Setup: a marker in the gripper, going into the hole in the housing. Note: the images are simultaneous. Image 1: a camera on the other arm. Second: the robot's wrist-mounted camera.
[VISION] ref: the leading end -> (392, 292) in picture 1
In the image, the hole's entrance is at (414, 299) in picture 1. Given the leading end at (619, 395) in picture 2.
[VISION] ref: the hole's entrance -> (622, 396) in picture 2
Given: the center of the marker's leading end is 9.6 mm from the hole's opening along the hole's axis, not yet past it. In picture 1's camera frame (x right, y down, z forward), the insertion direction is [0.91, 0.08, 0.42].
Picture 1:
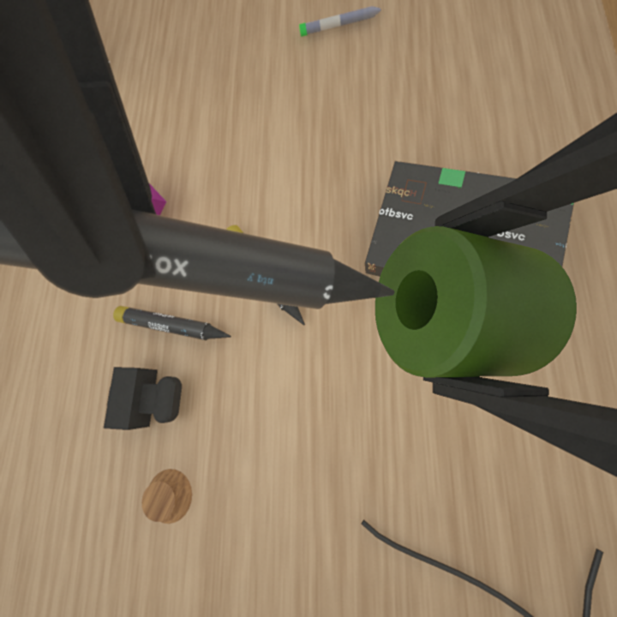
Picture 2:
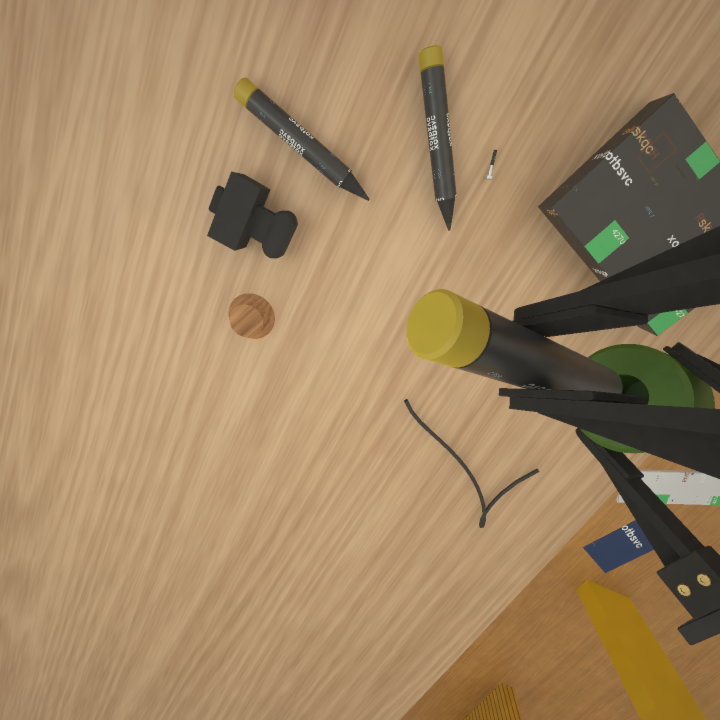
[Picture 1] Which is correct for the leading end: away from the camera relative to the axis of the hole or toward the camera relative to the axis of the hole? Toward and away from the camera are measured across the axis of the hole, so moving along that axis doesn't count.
Toward
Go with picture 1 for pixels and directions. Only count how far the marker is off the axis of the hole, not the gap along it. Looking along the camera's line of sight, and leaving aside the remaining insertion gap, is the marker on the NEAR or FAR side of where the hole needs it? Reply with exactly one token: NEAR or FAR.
NEAR
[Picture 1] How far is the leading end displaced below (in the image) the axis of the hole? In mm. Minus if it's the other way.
-1
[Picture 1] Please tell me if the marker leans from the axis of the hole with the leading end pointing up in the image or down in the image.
Down
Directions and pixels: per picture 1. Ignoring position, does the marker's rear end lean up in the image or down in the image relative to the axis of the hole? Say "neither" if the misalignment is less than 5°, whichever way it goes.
neither
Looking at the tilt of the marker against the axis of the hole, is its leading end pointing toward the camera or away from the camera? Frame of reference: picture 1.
Toward
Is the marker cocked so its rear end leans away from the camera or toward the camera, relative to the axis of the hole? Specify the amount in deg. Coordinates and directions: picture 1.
Away, 4°
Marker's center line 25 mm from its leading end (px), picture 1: (314, 278)
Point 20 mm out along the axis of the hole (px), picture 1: (360, 293)
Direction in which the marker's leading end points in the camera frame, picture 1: [0.92, 0.13, 0.36]
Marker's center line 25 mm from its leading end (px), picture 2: (595, 386)
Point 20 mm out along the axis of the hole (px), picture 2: (604, 393)
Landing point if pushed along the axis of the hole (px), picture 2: (627, 396)
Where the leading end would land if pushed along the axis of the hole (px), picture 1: (418, 295)
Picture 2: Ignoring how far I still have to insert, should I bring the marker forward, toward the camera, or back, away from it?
I should bring it back.
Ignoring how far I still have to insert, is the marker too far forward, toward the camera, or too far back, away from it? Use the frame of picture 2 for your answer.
It's too far forward.
